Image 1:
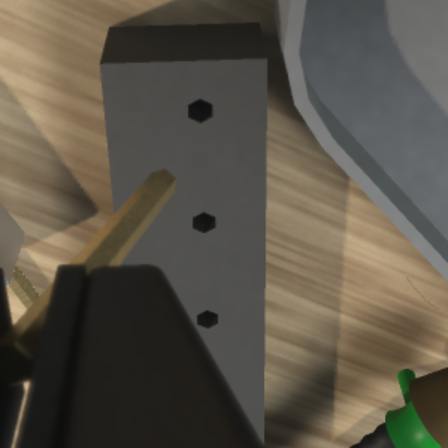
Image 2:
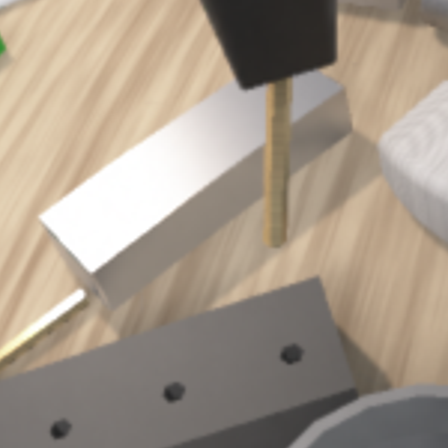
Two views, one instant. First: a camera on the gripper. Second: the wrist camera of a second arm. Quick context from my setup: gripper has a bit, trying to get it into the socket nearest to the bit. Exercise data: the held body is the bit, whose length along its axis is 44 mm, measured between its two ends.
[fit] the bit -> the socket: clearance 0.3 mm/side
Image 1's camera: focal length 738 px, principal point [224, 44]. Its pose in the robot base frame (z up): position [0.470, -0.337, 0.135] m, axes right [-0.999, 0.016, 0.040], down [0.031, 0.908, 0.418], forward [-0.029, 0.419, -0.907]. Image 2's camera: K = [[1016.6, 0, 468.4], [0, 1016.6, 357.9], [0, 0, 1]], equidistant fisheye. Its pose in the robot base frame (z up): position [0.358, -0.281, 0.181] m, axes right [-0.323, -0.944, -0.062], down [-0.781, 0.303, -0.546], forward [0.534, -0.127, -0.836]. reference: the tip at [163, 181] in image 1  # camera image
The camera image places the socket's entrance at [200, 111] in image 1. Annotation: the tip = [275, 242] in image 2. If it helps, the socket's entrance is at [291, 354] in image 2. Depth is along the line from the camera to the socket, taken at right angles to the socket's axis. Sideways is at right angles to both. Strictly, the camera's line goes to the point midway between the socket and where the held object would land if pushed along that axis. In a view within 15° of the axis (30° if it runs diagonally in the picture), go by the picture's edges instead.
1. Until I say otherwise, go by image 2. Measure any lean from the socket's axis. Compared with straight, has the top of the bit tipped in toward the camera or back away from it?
It has tipped 13 degrees back away from the camera.
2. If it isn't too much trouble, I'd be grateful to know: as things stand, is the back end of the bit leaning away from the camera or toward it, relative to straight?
Away
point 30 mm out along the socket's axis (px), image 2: [254, 253]
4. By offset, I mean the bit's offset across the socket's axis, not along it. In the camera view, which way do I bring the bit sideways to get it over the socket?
To the left
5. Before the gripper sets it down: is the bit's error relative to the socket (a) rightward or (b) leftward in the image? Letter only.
a
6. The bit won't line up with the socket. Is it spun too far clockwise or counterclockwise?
It's spun 9° too far clockwise.
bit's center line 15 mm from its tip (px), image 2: [277, 165]
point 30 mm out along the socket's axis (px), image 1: [202, 223]
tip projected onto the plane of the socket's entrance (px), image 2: [303, 327]
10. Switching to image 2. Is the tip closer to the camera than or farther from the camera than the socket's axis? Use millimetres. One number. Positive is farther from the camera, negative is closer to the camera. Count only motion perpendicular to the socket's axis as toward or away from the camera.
+5.0
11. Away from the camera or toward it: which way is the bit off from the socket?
away
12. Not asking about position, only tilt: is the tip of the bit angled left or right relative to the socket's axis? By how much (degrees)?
16° left
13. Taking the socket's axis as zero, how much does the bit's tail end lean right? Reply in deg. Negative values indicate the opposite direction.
+16
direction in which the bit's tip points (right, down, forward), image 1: [0.19, -0.15, 0.97]
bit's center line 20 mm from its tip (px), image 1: [113, 242]
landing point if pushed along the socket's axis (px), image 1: [168, 93]
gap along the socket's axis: 25.3 mm
